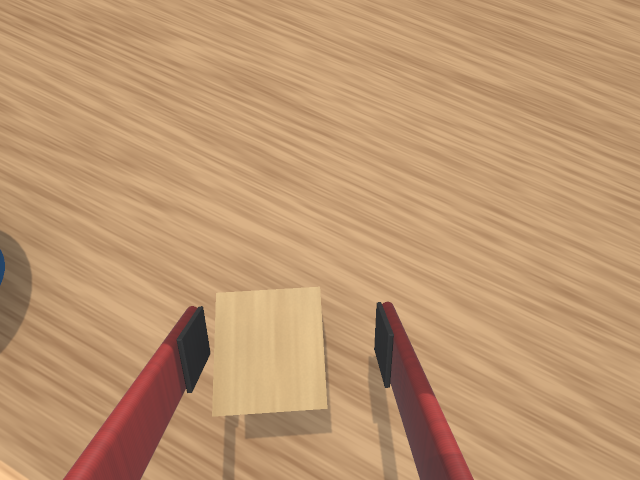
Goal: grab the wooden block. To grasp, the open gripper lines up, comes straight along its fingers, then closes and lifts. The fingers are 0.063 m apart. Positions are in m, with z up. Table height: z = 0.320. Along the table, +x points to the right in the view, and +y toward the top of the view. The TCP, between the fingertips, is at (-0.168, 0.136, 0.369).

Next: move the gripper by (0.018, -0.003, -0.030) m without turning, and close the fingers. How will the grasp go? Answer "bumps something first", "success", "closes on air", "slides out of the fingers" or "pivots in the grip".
bumps something first

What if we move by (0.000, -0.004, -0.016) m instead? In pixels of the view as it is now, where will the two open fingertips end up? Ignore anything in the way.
(219, 339) and (368, 336)

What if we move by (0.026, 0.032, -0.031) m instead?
(288, 263) and (413, 260)
